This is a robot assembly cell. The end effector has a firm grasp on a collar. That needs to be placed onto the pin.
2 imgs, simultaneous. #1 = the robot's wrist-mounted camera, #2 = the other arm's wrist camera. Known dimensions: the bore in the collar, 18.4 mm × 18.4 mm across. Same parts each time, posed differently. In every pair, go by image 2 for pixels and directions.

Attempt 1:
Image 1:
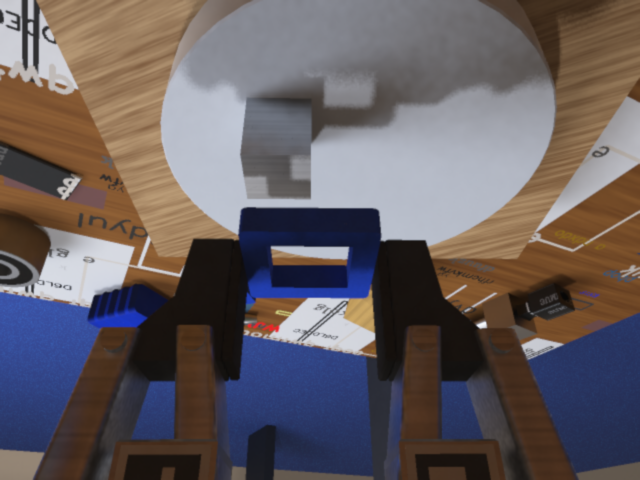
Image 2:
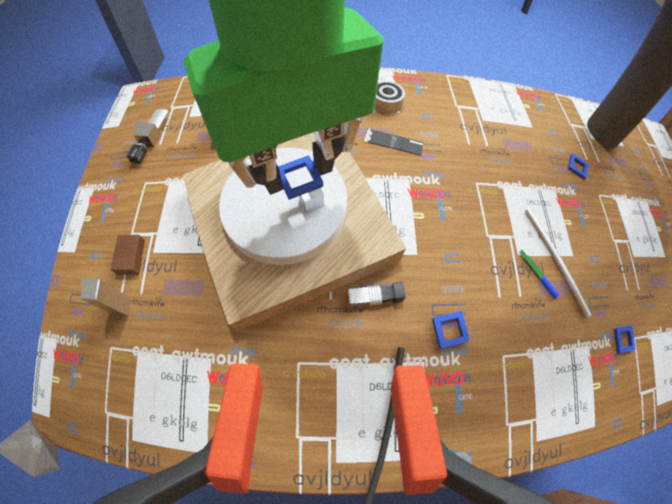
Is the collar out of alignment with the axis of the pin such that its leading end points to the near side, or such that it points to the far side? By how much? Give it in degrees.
0°

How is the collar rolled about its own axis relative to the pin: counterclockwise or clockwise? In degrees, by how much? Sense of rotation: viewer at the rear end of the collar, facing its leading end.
0°

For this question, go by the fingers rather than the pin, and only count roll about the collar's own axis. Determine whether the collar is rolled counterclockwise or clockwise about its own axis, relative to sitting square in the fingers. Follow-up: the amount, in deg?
0°
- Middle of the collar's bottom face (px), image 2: (299, 179)
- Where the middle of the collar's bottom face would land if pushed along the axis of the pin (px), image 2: (301, 193)

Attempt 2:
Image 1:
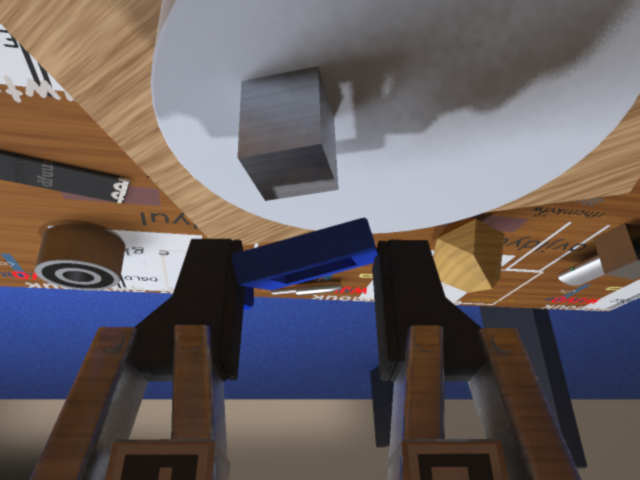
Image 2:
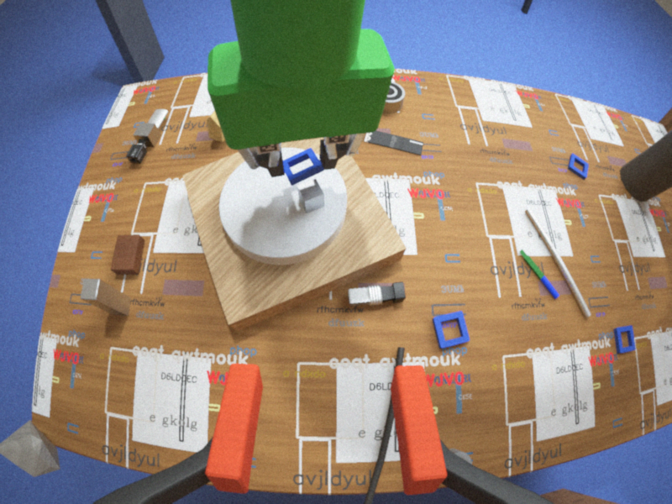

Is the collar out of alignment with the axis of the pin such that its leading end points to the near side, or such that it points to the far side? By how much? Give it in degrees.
Near side, 15°

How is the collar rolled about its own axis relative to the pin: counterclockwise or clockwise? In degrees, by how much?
Clockwise, 2°

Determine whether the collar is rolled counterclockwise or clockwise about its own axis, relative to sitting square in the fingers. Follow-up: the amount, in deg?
Counterclockwise, 10°
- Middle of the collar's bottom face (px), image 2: (302, 169)
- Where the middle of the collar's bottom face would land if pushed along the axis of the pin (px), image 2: (303, 175)

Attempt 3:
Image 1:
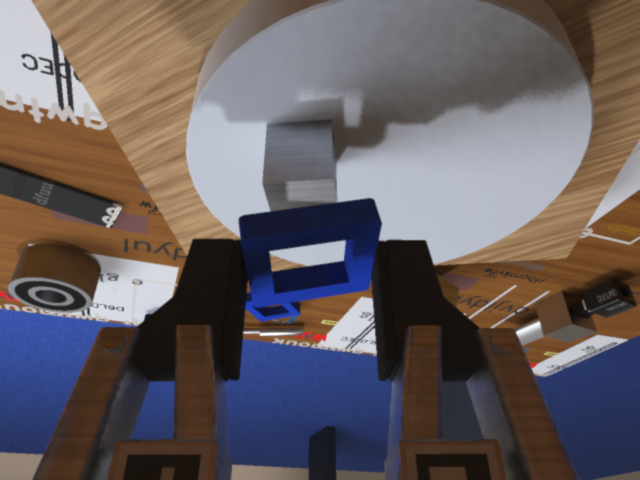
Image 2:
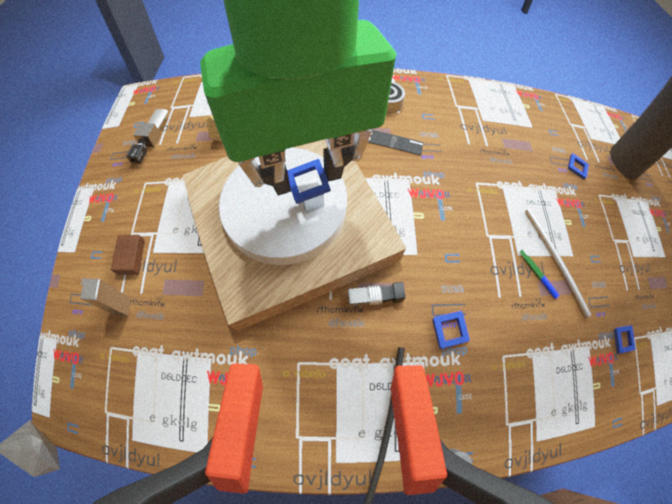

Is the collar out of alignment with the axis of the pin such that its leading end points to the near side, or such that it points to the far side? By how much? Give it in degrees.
Far side, 4°

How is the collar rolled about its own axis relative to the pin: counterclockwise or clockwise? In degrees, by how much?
Clockwise, 7°

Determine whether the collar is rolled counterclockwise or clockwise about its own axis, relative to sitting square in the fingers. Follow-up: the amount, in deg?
0°
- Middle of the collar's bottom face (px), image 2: (308, 182)
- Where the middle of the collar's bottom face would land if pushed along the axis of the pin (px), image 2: (309, 192)

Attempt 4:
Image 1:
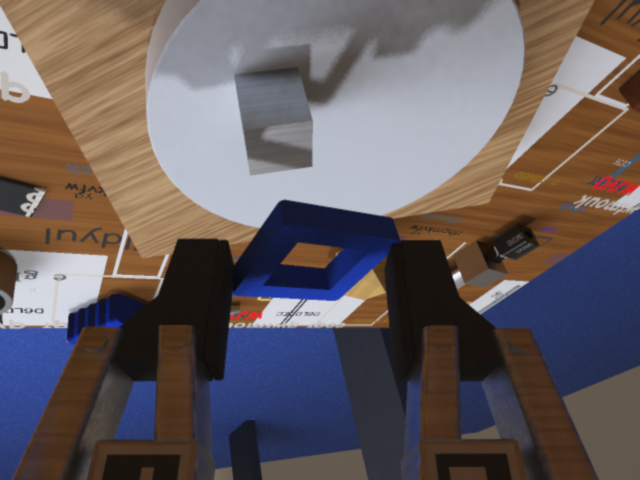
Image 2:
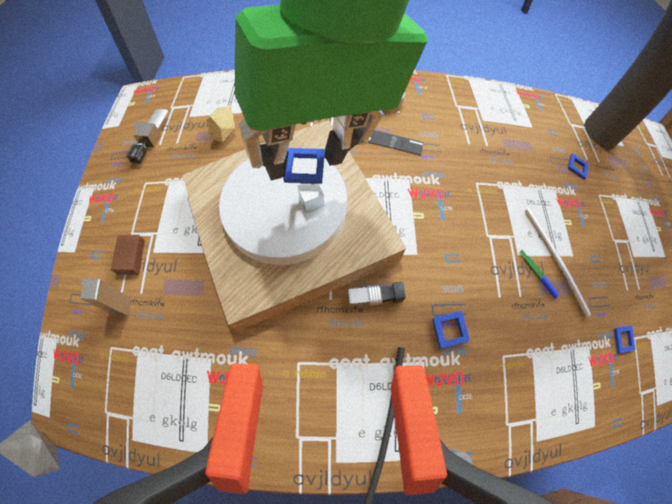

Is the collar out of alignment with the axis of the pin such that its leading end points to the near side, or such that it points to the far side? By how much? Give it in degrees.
0°

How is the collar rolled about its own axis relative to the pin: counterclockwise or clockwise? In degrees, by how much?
Clockwise, 28°

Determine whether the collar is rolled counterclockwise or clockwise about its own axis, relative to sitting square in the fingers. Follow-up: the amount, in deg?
Clockwise, 28°
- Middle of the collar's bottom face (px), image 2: (304, 168)
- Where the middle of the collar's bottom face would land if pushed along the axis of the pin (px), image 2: (306, 188)

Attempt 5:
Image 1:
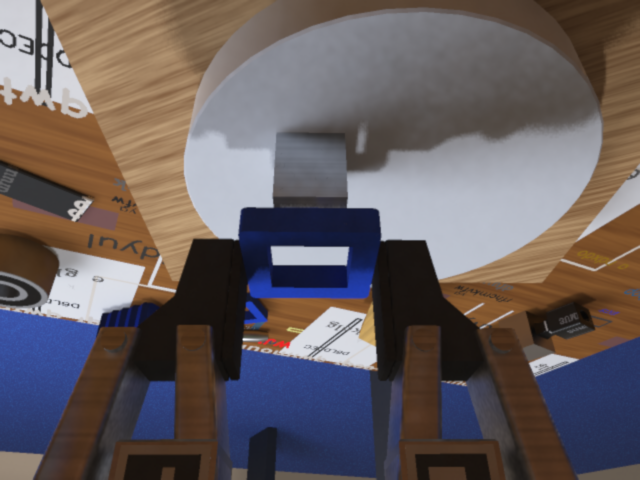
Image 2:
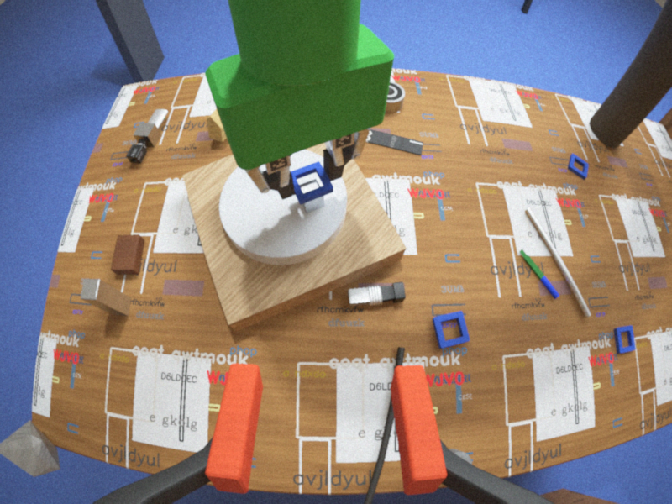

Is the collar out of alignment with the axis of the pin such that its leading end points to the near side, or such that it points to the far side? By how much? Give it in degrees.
0°

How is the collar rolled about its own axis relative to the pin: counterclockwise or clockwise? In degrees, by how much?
0°

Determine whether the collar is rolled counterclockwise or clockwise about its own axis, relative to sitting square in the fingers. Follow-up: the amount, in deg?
0°
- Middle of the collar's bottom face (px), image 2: (310, 184)
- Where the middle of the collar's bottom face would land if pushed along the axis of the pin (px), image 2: (310, 189)
